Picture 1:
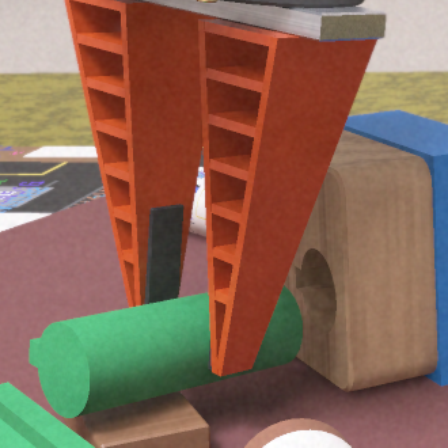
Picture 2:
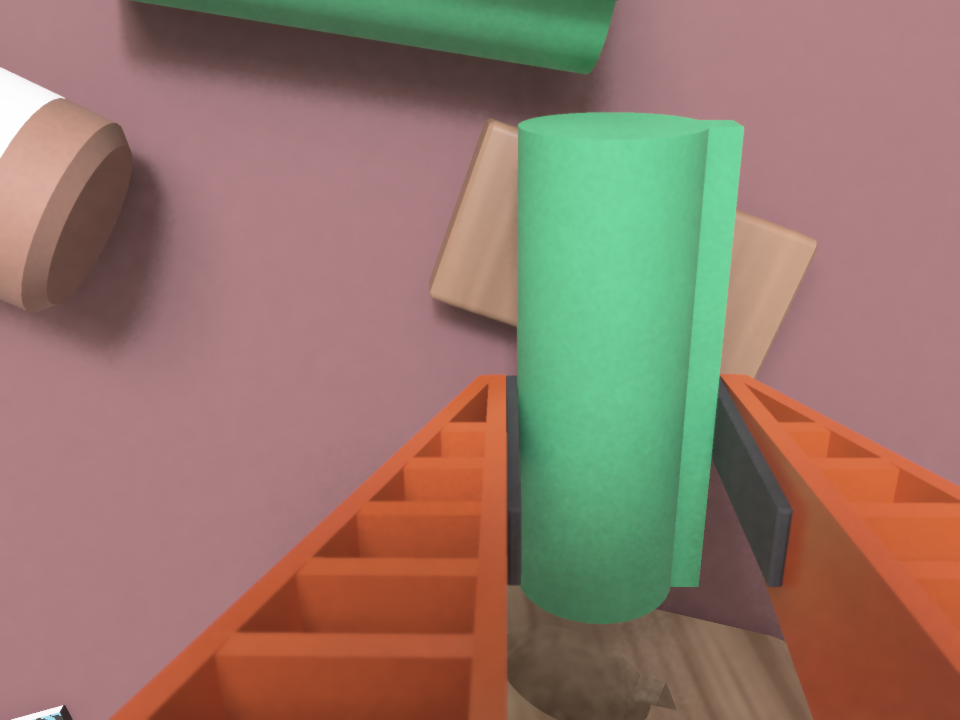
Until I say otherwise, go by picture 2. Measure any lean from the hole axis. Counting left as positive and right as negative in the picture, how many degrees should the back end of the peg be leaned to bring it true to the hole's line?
-14.5°
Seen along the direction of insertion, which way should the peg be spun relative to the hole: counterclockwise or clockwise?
It should be spun counterclockwise.
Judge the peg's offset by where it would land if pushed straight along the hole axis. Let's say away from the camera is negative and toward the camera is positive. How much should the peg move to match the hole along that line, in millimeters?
+5.5 mm
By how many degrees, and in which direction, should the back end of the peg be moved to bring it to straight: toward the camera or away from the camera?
10.9°, away from the camera
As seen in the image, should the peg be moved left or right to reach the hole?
Right
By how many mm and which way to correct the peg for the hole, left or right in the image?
2.5 mm right
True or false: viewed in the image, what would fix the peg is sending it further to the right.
True
